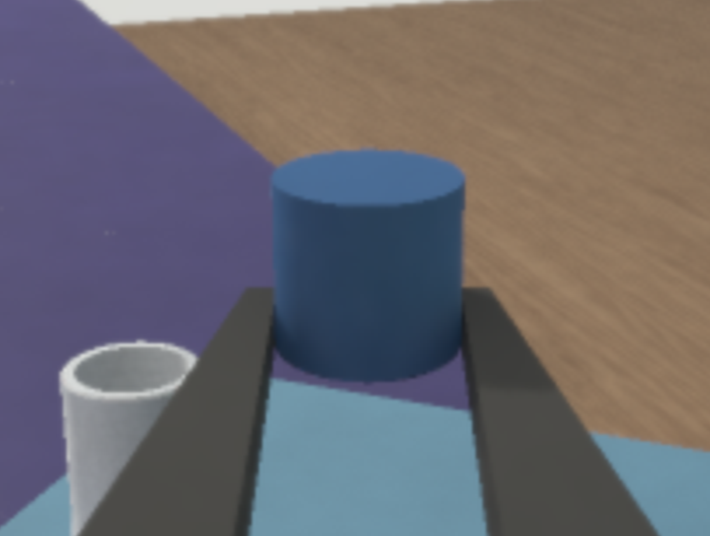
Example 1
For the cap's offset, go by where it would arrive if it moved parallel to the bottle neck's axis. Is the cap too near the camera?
No

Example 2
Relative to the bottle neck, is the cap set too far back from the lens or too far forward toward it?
Too far back from the lens, 4 mm.

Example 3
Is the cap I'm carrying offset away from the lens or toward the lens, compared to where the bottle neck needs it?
It's offset away from the lens.

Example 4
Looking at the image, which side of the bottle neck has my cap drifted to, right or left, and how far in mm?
Right, 26 mm

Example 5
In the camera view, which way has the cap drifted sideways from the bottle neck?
To the right
